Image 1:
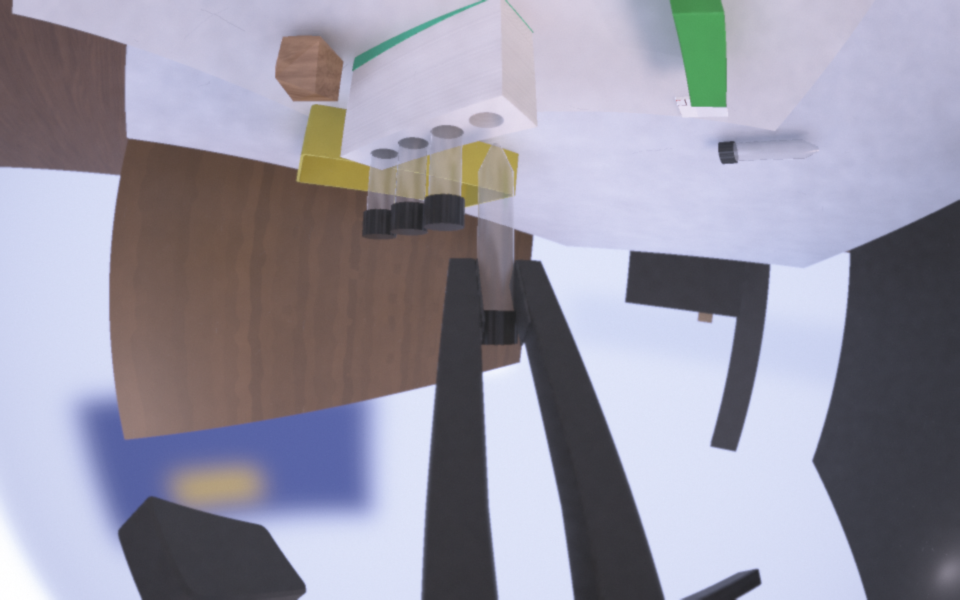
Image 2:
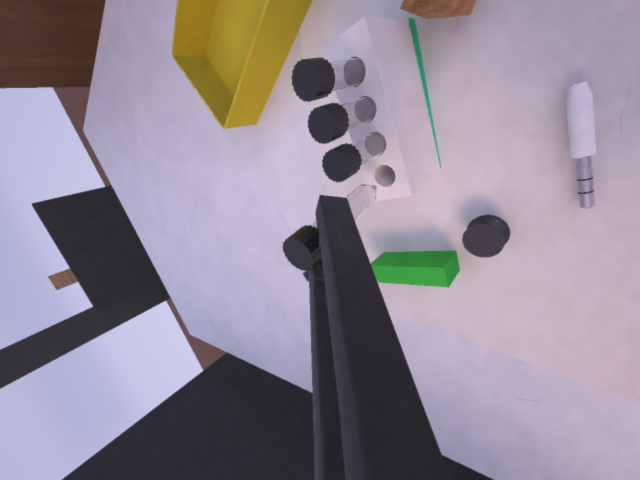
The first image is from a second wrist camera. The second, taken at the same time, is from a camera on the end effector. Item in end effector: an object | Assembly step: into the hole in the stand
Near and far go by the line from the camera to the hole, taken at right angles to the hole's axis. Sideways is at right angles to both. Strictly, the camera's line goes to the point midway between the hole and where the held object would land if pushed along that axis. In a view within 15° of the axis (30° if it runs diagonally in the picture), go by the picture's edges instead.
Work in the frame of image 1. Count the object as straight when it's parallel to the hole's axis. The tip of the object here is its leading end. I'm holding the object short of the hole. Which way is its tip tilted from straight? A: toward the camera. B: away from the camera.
B

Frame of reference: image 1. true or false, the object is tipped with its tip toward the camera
false

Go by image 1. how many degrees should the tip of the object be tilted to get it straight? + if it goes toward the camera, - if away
+2.8°

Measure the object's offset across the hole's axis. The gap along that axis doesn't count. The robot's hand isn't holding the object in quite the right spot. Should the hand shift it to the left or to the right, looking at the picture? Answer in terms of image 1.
It should shift it to the left.

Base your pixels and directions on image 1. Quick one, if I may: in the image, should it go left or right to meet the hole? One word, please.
left
